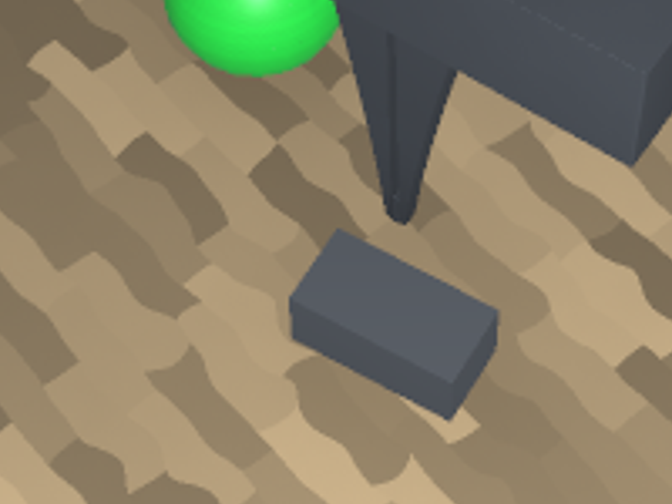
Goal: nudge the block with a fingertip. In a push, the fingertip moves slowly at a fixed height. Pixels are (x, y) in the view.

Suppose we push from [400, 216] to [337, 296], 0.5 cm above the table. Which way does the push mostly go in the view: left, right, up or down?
down

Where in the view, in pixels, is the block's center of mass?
[393, 324]

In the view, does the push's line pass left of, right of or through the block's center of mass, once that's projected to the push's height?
Left of it

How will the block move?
It slides, and turns counterclockwise by about 20° (seen from above).
